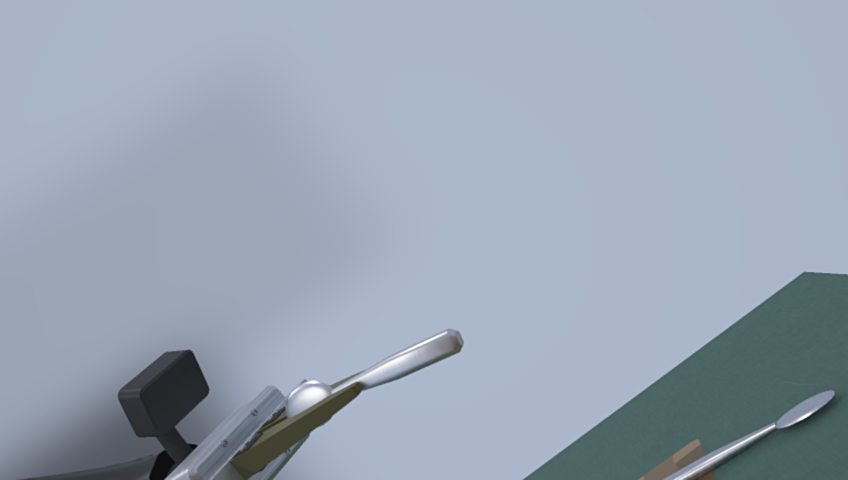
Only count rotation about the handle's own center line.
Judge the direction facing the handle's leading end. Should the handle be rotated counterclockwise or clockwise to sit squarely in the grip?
Counterclockwise
